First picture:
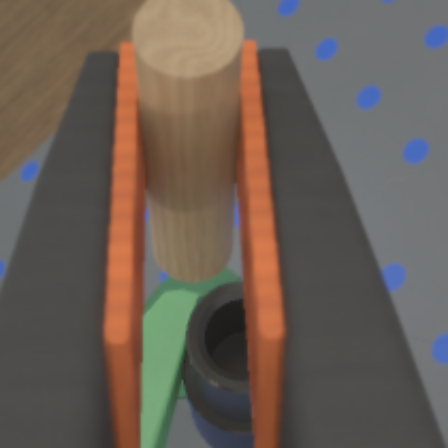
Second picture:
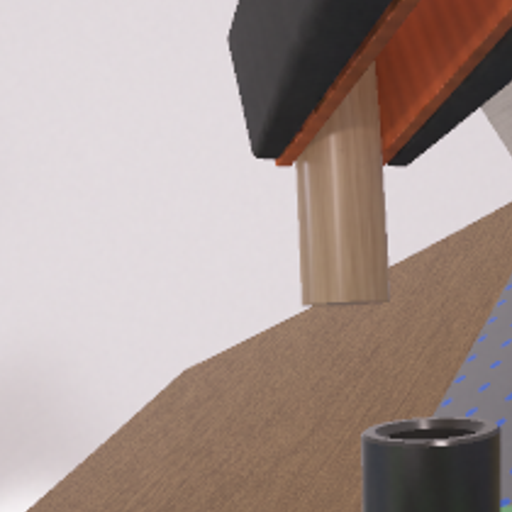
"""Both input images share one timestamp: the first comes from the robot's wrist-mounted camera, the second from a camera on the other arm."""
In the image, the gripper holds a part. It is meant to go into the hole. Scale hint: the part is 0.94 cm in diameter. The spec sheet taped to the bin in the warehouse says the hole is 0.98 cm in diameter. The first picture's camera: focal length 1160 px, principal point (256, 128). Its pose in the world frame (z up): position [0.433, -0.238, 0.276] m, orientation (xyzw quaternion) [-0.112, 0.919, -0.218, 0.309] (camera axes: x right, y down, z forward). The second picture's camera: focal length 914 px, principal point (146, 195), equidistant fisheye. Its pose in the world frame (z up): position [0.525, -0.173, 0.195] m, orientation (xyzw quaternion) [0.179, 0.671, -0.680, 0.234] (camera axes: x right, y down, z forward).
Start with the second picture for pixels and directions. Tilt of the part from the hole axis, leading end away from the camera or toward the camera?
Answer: toward
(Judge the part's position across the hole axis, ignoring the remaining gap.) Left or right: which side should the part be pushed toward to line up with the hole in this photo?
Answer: right
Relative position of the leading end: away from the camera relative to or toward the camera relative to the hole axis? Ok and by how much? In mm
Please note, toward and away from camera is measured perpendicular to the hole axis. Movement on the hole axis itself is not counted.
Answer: 3.0 mm away
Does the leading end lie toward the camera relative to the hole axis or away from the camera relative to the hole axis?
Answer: away
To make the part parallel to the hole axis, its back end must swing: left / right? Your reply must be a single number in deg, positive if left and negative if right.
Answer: 1
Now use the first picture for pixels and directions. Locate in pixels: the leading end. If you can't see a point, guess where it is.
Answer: (192, 244)
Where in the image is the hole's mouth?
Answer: (243, 334)
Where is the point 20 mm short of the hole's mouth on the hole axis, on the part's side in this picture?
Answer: (239, 280)
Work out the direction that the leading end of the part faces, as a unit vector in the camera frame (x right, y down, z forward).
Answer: [-0.04, 0.51, 0.86]
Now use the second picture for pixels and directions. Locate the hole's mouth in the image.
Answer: (430, 428)
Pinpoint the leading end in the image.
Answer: (345, 303)
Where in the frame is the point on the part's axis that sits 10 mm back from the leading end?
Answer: (341, 209)
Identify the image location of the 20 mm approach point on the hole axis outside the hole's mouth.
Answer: (422, 231)
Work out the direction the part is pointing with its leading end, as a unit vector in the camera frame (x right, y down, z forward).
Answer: [0.02, 0.99, -0.17]
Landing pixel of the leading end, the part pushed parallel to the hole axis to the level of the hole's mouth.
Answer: (350, 427)
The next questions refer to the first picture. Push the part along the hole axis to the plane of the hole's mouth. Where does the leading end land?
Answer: (199, 282)
